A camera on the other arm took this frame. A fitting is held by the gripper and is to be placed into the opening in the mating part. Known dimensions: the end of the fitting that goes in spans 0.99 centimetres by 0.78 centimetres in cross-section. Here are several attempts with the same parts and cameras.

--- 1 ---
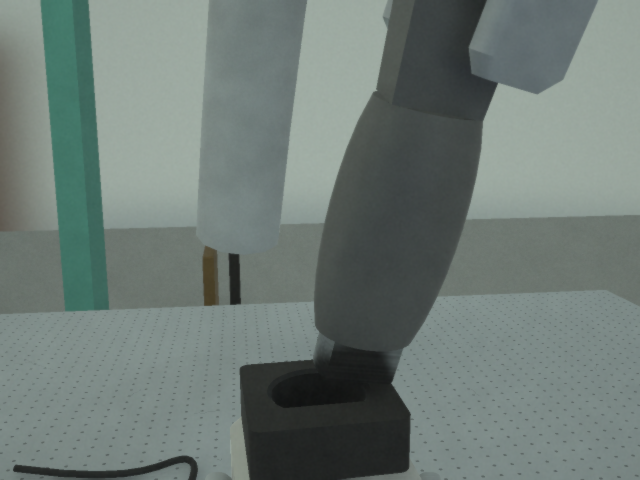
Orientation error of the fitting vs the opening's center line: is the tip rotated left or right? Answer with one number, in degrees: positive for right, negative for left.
-13.0
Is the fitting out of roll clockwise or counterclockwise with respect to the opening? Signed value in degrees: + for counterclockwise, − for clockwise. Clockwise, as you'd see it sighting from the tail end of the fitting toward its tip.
1.6
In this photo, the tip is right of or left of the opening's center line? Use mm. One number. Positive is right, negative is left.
4
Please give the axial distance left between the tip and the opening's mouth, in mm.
2 mm

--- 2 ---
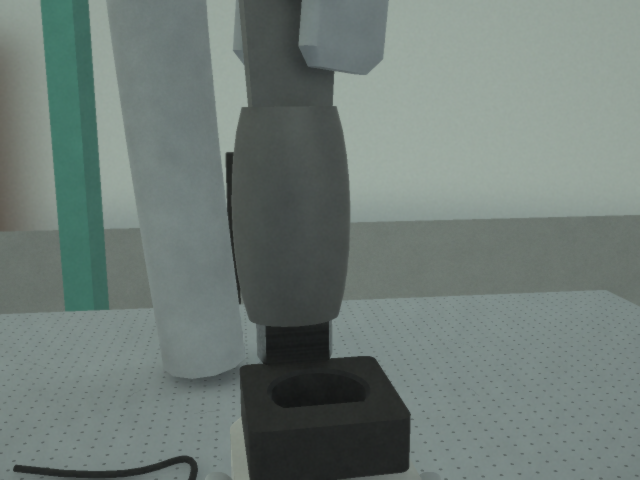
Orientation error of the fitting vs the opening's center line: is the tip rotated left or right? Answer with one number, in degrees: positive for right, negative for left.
0.5
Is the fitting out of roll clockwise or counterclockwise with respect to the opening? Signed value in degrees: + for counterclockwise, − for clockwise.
0.9
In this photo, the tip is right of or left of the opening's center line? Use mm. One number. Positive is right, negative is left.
-3
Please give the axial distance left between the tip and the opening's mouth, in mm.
0 mm

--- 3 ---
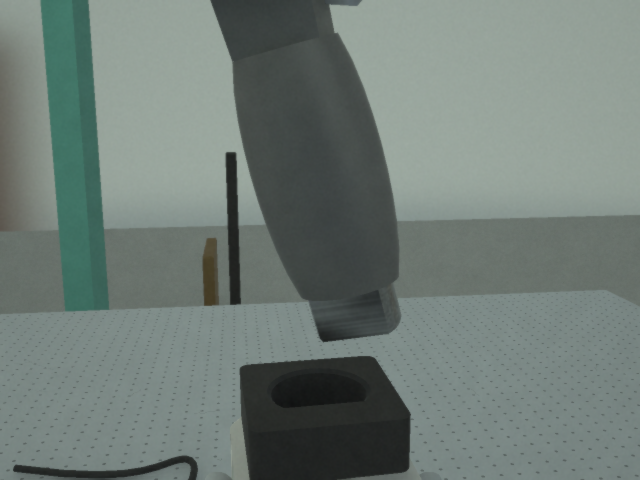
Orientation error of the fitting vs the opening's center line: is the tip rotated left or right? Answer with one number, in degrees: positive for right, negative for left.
14.7
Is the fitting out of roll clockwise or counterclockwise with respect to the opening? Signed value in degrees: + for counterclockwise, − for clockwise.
-26.5
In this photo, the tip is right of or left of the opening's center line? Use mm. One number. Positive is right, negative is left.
5
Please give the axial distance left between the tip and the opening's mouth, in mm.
8 mm

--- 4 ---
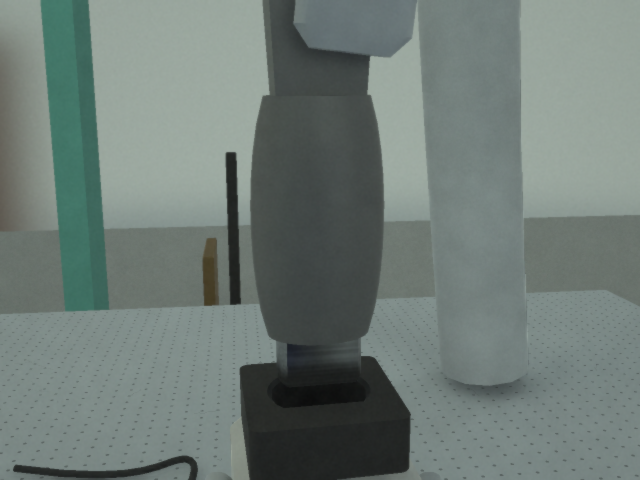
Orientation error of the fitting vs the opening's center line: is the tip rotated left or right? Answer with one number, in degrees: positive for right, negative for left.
0.0
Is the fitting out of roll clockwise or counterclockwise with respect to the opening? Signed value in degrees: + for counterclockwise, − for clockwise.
0.0
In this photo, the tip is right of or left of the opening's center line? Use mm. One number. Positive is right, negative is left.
0
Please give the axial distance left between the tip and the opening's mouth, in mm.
2 mm

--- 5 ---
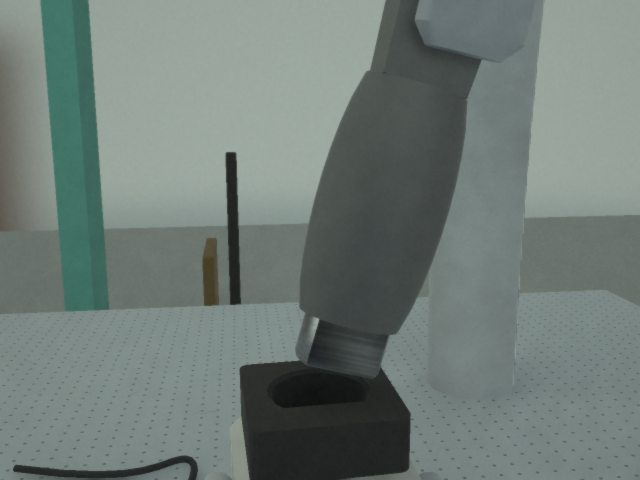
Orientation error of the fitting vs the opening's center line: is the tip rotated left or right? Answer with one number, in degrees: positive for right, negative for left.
-16.0
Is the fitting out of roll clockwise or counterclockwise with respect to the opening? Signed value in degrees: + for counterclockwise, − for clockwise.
0.2
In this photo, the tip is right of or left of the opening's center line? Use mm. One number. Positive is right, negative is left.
2
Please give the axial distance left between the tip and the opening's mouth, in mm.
4 mm

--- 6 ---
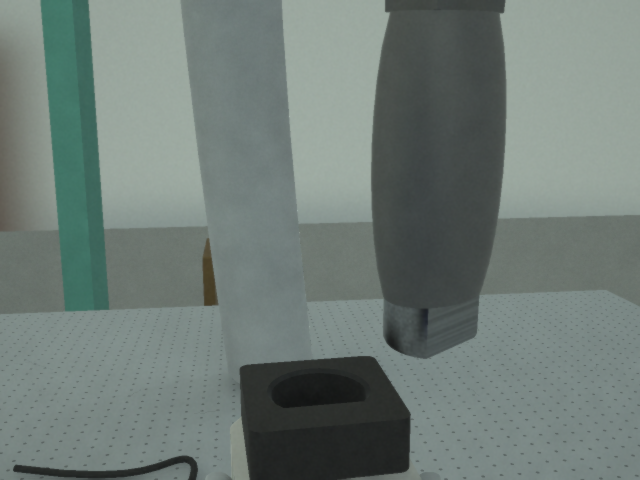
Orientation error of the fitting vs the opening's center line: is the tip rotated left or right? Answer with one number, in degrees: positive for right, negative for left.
-0.4
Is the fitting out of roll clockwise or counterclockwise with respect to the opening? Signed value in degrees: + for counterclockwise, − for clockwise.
31.4
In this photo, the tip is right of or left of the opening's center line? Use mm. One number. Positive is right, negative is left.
12
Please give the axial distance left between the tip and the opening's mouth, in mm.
9 mm
